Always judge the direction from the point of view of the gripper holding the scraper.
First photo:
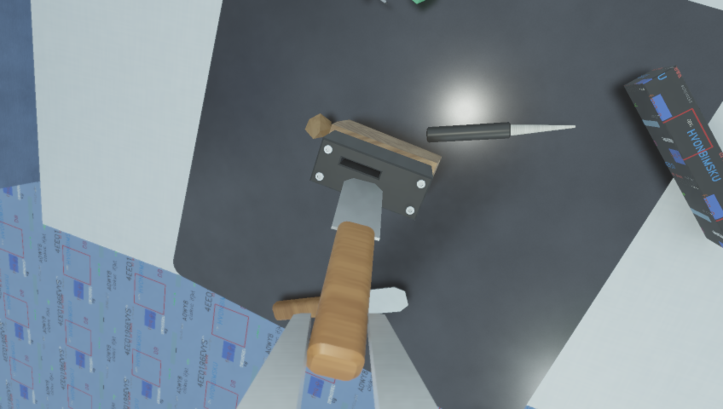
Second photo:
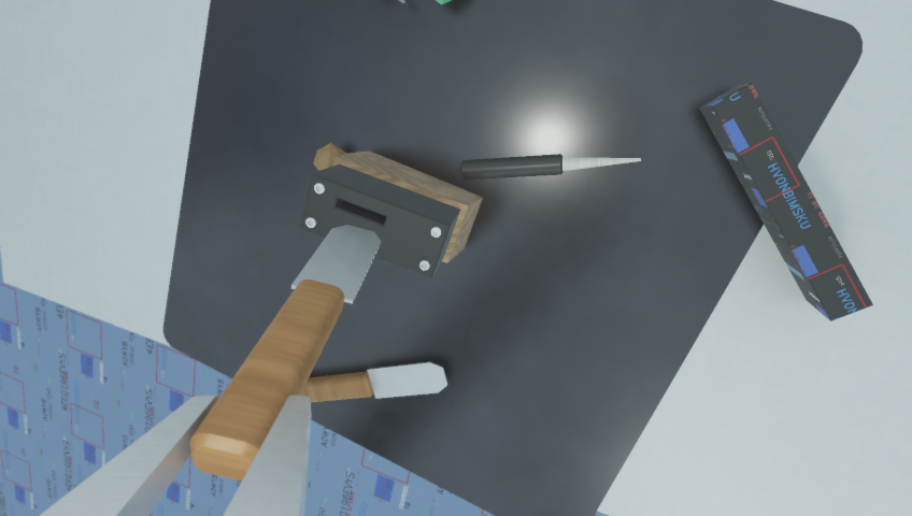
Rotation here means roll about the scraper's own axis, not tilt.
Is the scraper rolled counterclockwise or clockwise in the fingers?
clockwise
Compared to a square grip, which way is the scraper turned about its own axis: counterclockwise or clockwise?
clockwise
